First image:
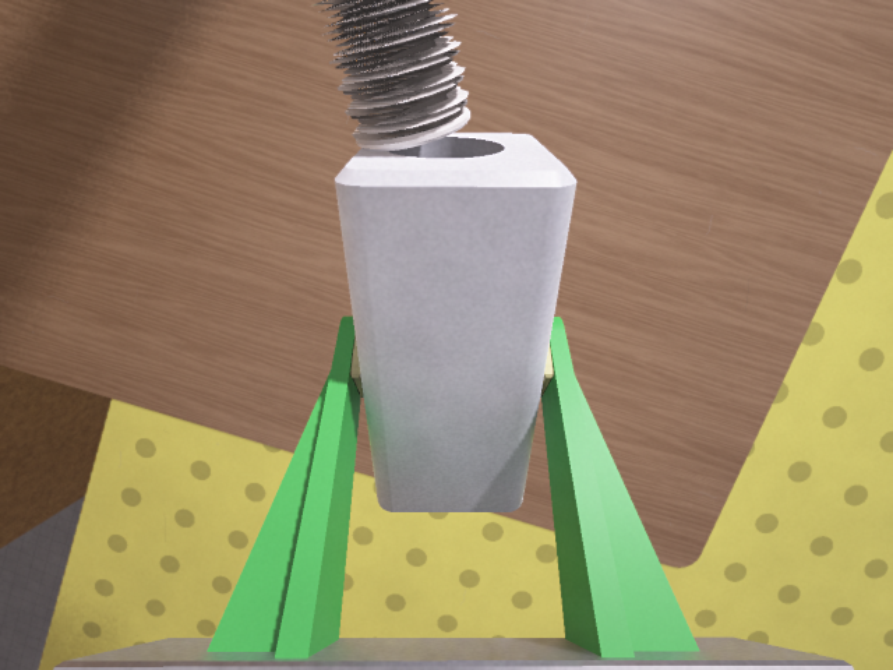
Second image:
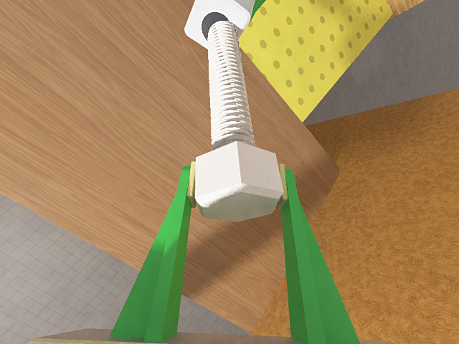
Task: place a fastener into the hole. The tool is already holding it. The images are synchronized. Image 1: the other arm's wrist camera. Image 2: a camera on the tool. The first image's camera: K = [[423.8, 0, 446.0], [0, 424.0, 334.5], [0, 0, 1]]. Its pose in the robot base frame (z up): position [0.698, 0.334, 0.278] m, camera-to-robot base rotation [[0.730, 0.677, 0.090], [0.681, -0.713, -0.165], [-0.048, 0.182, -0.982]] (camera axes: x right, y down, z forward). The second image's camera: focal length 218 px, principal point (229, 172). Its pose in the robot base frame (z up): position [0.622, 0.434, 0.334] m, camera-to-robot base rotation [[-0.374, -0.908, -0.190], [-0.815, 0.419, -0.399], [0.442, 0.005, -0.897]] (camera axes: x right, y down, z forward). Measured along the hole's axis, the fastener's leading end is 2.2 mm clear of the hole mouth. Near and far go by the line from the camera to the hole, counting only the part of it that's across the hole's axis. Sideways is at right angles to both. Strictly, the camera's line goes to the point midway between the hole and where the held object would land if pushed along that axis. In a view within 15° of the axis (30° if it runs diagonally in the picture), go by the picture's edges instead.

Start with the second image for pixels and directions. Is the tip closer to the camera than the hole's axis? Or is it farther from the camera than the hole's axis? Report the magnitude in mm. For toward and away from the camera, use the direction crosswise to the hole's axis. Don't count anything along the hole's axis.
Farther, 1 mm

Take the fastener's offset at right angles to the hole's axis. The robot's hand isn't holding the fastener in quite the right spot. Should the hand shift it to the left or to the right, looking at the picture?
It should shift it to the left.

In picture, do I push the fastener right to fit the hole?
No

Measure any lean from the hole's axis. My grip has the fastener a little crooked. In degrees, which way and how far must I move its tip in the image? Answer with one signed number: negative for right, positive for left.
-13°

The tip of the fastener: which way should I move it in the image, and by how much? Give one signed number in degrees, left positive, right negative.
-13°

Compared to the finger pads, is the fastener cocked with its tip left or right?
Left
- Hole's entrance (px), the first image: (443, 146)
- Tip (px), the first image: (413, 131)
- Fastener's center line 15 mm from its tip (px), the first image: (388, 21)
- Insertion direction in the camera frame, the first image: [-0.01, 0.84, 0.55]
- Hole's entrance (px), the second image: (216, 29)
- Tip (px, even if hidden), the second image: (222, 36)
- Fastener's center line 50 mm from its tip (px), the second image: (227, 86)
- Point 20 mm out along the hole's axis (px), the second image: (210, 46)
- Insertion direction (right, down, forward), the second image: [0.16, -0.85, 0.51]
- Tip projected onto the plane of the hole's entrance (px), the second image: (223, 34)
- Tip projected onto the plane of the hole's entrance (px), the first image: (414, 146)
